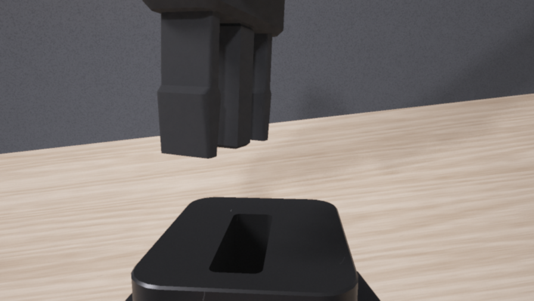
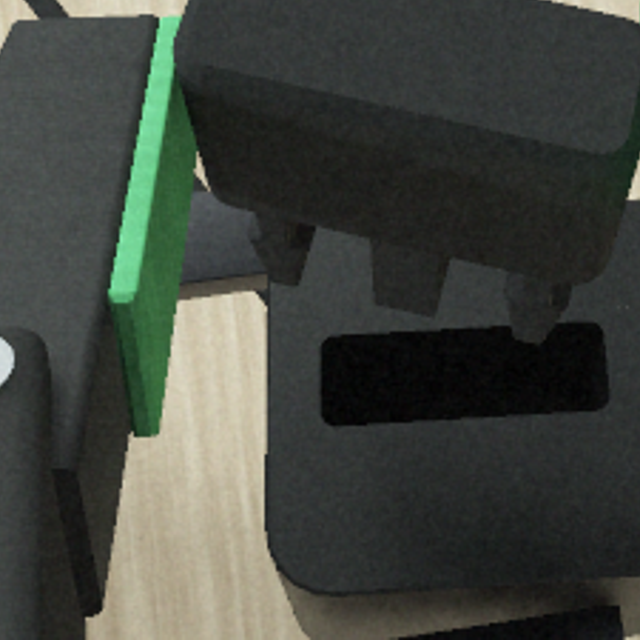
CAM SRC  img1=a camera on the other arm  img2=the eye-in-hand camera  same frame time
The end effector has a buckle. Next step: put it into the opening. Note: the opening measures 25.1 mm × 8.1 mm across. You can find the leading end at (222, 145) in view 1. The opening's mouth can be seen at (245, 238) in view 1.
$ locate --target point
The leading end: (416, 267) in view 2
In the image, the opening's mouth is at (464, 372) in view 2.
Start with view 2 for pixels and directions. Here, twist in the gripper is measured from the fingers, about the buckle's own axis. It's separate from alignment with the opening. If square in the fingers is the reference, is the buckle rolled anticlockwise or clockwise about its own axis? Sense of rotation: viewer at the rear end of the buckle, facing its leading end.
clockwise

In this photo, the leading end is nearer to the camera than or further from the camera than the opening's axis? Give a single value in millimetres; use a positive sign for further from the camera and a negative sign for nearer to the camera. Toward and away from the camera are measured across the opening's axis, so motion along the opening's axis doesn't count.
3.1

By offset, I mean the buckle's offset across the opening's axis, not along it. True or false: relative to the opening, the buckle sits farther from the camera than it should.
True

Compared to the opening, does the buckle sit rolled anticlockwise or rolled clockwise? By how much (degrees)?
clockwise, 16°

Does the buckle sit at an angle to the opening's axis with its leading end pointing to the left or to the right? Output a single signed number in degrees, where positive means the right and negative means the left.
-1

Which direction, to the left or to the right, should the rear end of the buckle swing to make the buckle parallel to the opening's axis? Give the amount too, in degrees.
left, 1°

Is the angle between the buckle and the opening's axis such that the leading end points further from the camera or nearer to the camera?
further

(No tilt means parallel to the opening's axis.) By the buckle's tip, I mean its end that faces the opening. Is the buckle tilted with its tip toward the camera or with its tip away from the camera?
It's tilted 2° with its tip away from the camera.

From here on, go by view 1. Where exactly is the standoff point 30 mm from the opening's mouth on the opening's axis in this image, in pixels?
(244, 63)

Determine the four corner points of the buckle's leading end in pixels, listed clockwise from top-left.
(159, 153), (230, 136), (268, 139), (209, 159)

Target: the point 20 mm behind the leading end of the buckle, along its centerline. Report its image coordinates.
(225, 14)

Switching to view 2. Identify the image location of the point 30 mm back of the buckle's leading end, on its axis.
(418, 111)

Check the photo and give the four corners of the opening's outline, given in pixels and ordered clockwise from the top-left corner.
(319, 336), (602, 320), (611, 410), (320, 427)

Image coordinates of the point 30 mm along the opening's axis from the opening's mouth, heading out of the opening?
(466, 240)

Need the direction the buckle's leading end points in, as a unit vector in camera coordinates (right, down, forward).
[-0.07, 0.49, 0.87]

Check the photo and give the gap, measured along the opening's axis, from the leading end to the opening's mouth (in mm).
17.2 mm

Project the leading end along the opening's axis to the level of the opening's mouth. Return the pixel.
(420, 339)

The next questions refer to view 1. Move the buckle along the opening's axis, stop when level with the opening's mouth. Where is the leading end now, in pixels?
(223, 246)
